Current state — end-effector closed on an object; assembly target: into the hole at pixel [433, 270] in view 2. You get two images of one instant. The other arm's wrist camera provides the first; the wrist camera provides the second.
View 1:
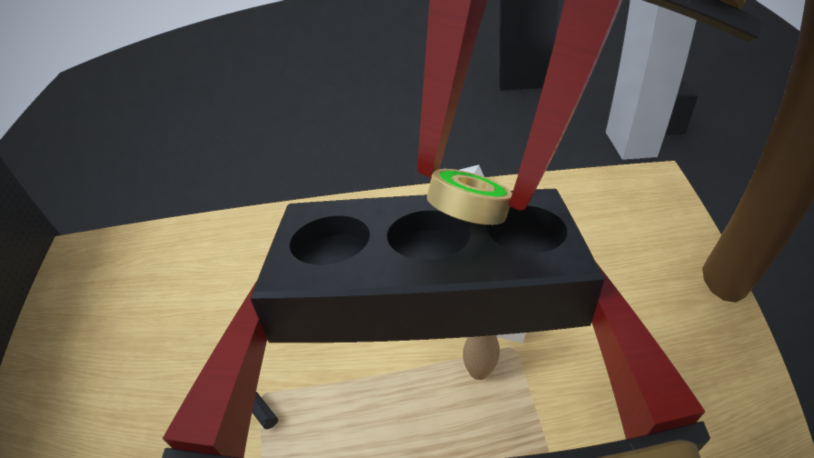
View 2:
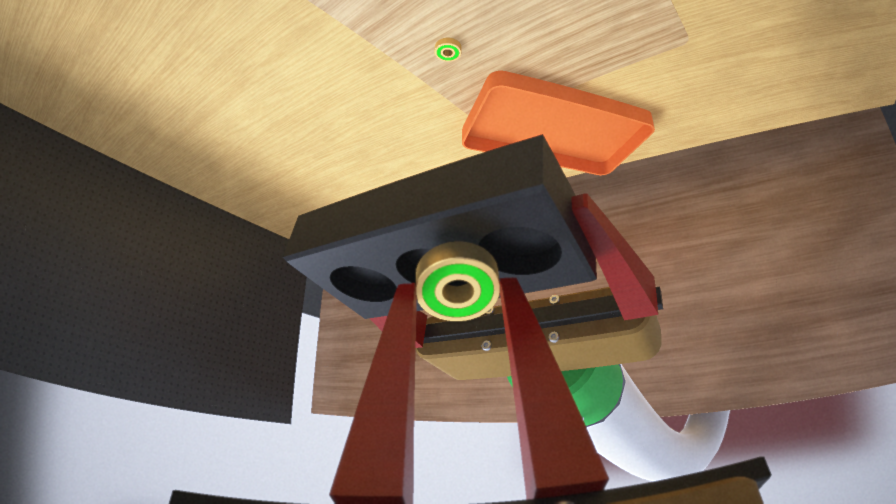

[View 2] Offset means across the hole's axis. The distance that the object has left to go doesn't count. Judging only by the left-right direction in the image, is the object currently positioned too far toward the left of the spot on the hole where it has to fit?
No

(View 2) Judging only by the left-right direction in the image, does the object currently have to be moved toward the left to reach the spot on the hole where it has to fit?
Yes

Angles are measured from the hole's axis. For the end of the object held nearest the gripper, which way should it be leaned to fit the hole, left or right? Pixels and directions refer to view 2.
left

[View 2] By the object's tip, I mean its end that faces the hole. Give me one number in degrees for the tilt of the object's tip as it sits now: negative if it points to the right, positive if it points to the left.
+6.7°

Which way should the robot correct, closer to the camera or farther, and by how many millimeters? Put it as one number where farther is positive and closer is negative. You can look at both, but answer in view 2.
+10.4 mm

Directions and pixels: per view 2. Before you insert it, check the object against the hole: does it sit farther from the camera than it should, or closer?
Closer

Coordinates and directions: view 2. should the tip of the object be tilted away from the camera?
no
